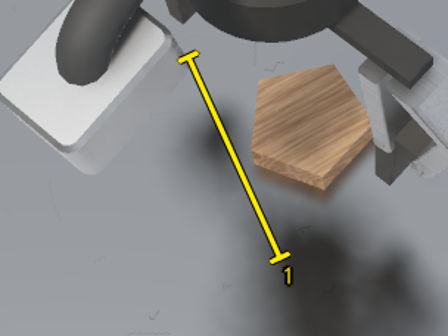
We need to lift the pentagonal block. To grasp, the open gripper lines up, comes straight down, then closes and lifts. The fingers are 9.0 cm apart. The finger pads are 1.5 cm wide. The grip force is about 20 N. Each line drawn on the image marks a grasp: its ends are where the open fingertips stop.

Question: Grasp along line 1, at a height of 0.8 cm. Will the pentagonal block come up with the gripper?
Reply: No
